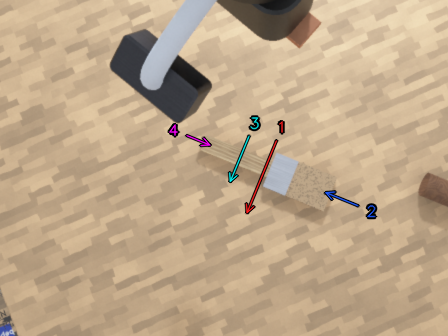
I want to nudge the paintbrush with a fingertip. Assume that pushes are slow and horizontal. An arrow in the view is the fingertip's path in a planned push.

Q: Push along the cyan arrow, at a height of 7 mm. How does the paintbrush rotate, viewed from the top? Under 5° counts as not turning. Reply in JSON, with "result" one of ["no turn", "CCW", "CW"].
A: {"result": "CCW"}
